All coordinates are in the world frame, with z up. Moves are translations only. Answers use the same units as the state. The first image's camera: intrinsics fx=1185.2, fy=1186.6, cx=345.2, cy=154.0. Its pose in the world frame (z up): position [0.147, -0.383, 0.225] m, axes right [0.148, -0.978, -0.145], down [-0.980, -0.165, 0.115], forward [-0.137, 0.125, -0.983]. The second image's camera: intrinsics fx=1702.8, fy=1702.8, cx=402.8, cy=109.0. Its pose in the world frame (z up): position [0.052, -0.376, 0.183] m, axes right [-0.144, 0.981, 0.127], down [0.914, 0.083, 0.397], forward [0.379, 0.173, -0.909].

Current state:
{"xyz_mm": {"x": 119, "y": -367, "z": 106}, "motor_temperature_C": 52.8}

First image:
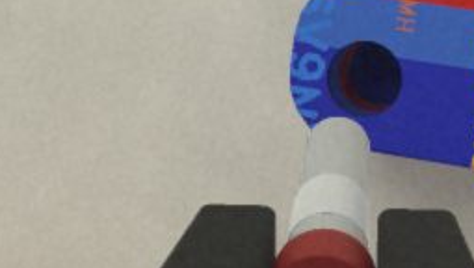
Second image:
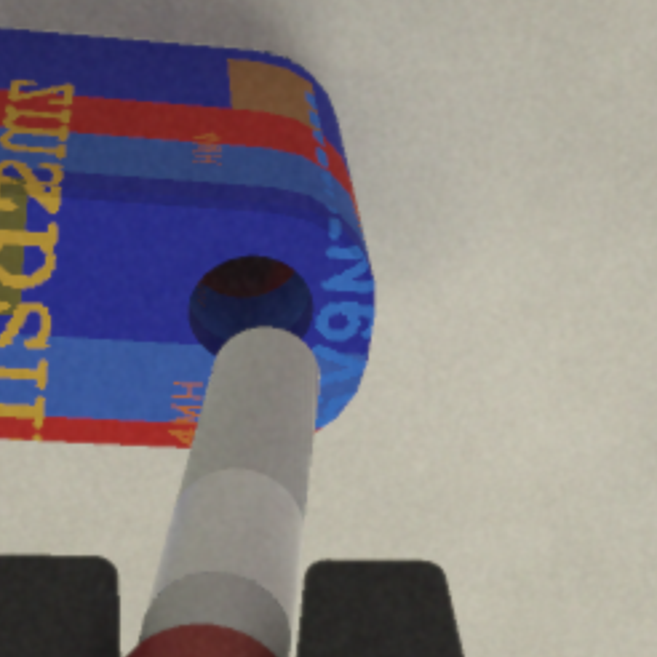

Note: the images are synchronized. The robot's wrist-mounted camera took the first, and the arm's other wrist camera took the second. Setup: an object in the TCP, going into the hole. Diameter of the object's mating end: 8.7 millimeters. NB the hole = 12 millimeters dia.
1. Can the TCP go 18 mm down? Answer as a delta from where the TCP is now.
{"x": 0, "y": 0, "z": -18}
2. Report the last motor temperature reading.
52.8 C
